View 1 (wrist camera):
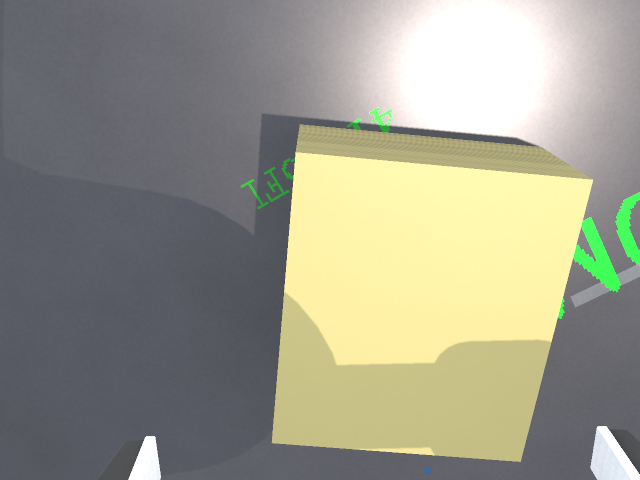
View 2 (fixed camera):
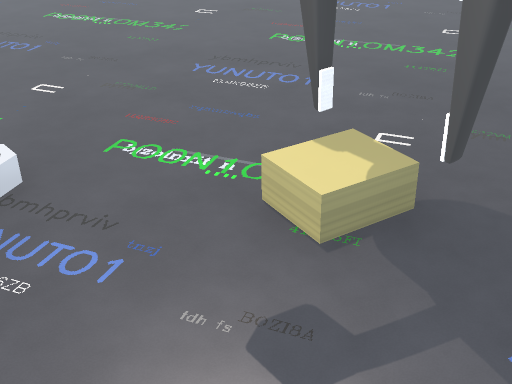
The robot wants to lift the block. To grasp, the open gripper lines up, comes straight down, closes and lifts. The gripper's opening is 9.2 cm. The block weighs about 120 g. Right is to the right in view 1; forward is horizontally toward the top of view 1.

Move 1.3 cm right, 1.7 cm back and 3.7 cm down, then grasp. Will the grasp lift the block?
No

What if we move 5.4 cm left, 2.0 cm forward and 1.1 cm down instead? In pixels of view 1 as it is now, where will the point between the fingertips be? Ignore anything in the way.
(125, 341)
